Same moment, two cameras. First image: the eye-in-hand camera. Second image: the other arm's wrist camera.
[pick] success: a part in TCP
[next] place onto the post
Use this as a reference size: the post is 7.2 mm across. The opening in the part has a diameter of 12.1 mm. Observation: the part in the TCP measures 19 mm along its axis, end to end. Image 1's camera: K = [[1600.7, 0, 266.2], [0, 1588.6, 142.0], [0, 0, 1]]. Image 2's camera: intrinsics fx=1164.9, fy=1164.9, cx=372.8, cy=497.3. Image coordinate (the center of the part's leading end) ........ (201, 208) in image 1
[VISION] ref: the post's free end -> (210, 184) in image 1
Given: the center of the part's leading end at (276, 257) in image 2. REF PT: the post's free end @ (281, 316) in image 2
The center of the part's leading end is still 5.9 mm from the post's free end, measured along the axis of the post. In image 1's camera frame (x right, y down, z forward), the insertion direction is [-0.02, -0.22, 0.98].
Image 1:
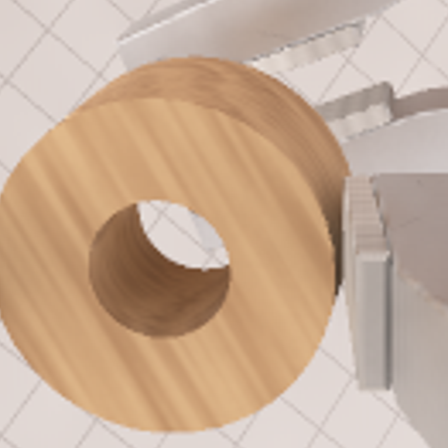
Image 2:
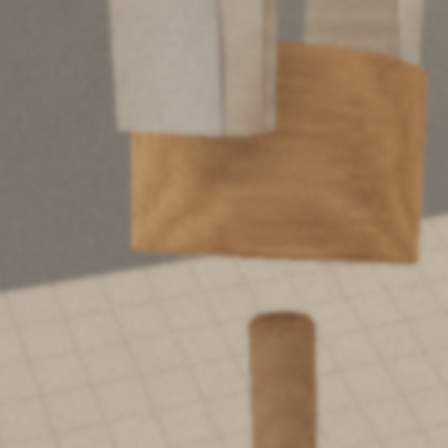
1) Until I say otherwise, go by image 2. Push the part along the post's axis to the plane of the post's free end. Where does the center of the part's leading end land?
(277, 314)
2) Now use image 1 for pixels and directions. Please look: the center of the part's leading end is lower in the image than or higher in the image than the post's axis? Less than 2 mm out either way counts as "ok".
ok
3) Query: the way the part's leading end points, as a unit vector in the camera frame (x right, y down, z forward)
[0.15, -0.24, 0.96]
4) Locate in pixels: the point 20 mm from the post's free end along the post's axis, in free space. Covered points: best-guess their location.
(207, 241)
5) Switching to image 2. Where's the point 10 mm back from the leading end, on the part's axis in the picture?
(279, 158)
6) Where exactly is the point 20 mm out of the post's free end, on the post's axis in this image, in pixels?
(277, 115)
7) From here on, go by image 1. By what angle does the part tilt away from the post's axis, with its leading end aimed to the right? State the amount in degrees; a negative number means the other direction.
10
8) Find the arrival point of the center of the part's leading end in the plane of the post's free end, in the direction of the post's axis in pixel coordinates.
(202, 193)
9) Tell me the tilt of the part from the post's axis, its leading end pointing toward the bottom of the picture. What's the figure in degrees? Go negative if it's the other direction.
-1
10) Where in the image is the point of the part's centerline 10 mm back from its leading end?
(179, 239)
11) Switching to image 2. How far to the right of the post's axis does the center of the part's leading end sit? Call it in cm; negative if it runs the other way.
-0.04
